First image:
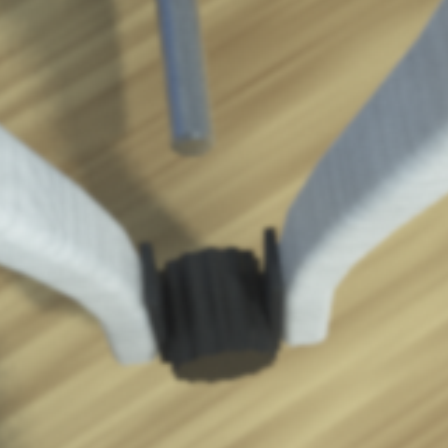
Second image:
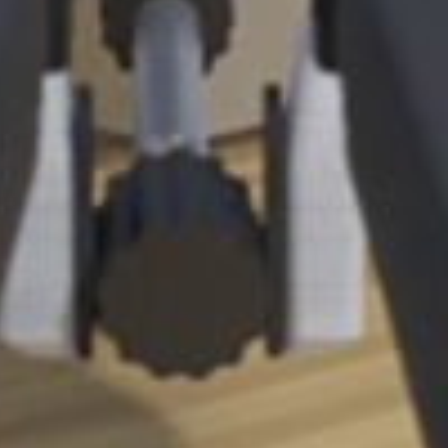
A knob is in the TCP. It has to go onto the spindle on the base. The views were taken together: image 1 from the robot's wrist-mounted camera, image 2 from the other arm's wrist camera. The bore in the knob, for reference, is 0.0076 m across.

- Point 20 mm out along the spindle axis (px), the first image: (206, 264)
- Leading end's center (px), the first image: (208, 267)
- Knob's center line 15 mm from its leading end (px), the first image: (224, 364)
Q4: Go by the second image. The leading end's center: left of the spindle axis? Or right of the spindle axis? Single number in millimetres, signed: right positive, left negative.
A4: 0
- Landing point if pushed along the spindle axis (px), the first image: (193, 131)
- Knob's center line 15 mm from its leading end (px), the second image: (183, 300)
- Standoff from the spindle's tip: 23 mm
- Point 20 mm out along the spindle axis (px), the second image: (171, 262)
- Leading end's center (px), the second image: (174, 223)
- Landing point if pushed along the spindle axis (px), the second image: (172, 120)
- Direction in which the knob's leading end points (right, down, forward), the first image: [-0.15, -0.95, 0.26]
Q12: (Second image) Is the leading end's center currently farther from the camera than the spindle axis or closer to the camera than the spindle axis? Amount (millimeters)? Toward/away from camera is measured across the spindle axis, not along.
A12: Closer, 5 mm
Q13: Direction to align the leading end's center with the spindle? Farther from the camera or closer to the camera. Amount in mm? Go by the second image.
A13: Farther, 5 mm
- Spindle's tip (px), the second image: (169, 170)
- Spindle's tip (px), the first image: (193, 148)
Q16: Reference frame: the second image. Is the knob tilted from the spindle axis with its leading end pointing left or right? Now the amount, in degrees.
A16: Left, 2 deg
